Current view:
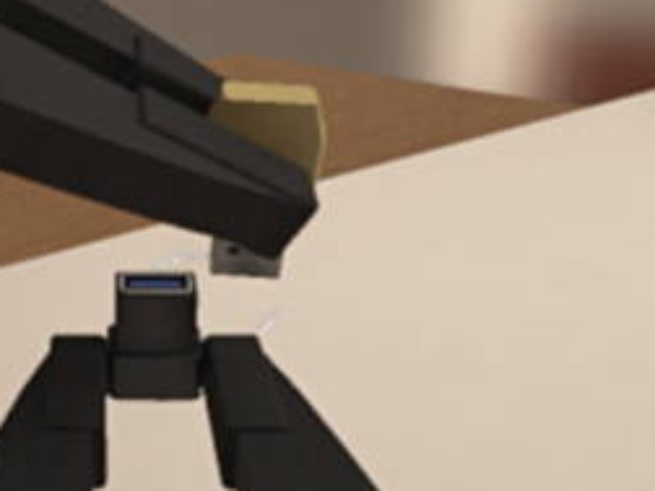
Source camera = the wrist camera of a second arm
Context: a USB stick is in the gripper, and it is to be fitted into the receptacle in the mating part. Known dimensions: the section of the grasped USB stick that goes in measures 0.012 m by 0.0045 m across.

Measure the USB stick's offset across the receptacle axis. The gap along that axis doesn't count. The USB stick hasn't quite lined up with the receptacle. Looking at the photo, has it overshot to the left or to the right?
It has overshot to the right.
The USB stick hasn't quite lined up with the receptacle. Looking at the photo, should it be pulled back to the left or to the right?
It should be pulled back to the left.
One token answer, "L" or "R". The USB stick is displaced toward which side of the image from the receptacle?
R
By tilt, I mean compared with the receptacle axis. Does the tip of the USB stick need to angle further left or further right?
Further right
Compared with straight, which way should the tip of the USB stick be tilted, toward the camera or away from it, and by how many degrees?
Toward the camera, 6°
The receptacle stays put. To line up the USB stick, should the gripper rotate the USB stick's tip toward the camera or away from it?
Rotate the tip 6° toward the camera.
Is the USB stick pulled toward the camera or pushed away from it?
pulled
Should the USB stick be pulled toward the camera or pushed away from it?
pushed
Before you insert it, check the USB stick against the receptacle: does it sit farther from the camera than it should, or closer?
Closer
